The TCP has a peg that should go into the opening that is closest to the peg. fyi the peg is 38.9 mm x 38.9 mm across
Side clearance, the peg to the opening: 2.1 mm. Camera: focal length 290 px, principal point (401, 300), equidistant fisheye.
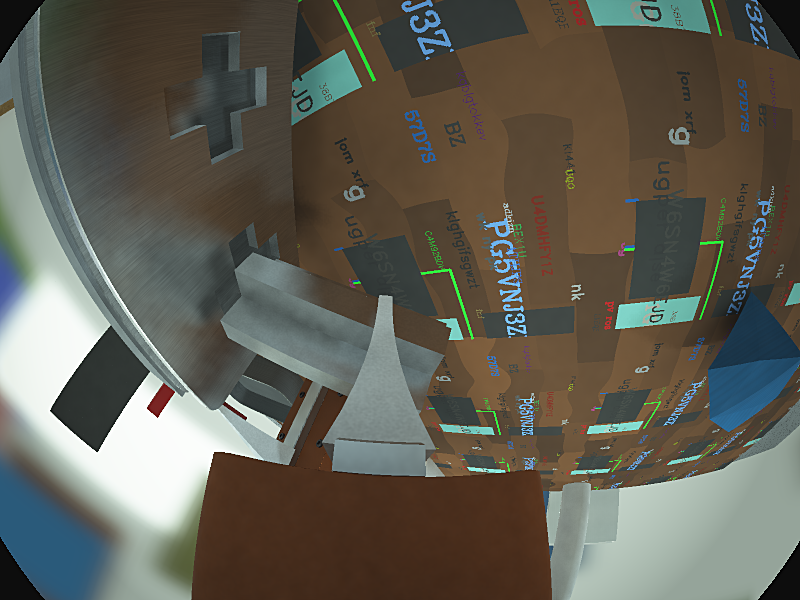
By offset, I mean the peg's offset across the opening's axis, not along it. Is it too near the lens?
Yes

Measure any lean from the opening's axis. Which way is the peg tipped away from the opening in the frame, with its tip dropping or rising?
rising

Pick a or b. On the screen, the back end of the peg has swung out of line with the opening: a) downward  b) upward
a

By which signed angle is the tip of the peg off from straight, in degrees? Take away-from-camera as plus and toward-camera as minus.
-2°

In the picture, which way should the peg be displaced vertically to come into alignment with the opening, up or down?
Up
